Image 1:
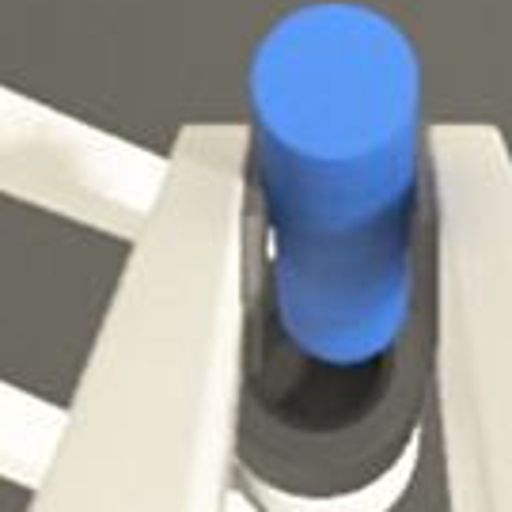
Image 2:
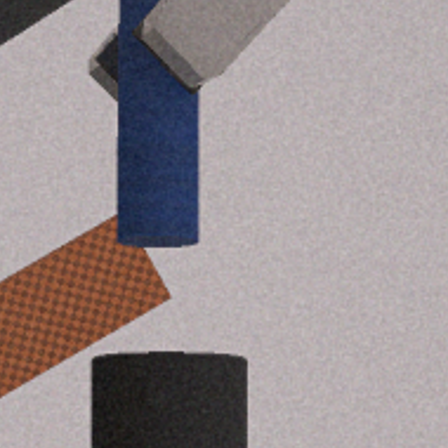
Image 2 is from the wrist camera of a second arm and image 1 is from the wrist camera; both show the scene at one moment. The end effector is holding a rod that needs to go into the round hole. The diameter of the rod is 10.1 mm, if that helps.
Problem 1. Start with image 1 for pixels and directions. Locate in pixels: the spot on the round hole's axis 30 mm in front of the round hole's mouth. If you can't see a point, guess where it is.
[313, 245]

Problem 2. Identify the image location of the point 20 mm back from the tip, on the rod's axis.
[339, 217]

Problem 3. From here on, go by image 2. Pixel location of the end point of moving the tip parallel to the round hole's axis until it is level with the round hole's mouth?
[157, 358]

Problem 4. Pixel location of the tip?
[157, 241]

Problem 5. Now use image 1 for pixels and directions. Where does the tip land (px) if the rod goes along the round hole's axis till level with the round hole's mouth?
[342, 346]

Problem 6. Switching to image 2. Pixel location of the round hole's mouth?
[169, 357]

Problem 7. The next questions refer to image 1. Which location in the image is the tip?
[342, 298]

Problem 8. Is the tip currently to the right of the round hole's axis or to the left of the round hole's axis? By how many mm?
Right, 2 mm

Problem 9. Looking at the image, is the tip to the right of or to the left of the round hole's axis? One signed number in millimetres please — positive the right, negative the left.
+2

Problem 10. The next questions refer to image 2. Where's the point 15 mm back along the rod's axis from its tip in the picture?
[158, 121]

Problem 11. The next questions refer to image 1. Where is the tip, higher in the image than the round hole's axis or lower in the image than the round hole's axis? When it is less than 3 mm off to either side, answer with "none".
none

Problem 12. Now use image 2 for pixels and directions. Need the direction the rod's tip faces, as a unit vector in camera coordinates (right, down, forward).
[-0.01, 0.99, -0.10]

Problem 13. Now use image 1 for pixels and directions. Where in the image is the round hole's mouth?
[317, 353]
